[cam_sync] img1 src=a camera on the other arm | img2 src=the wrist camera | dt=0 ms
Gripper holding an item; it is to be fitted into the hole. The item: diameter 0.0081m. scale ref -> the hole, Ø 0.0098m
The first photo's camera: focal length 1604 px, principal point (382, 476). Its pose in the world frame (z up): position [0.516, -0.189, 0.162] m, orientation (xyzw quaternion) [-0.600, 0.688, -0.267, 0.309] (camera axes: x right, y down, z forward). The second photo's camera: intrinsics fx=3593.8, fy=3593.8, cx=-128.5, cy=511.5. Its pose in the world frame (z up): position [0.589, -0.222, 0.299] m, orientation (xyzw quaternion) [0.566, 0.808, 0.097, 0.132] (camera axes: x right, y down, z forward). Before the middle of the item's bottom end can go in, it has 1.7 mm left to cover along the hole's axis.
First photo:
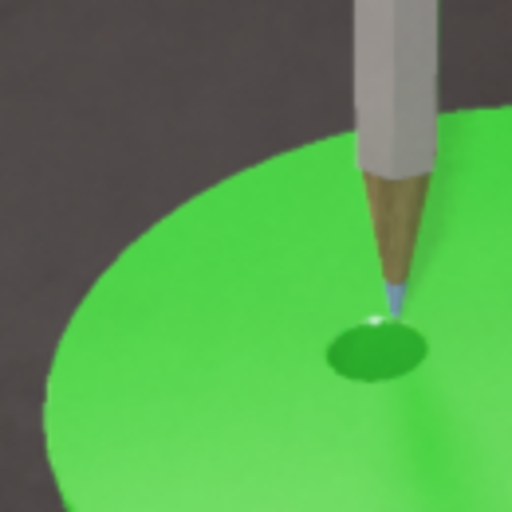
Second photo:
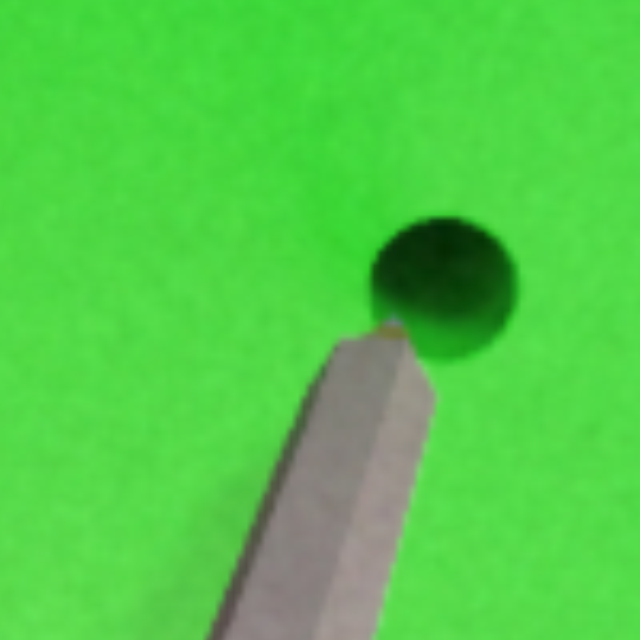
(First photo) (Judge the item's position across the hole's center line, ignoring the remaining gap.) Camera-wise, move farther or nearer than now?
Nearer
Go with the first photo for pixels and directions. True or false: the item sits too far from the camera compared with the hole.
True
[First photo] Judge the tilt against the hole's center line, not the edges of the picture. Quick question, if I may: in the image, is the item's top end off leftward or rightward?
It is off 6° rightward.
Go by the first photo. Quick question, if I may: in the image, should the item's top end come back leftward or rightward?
It should come back 6° leftward.
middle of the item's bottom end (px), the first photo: (395, 315)
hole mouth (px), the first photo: (376, 349)
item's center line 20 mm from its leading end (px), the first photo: (397, 131)
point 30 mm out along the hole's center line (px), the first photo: (339, 71)
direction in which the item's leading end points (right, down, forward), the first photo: [0.00, 0.77, 0.64]
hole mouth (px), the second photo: (441, 290)
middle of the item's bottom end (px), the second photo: (394, 324)
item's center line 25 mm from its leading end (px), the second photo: (360, 427)
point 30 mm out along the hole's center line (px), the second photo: (465, 419)
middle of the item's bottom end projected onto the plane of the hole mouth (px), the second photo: (393, 317)
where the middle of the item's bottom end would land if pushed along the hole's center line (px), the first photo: (397, 329)
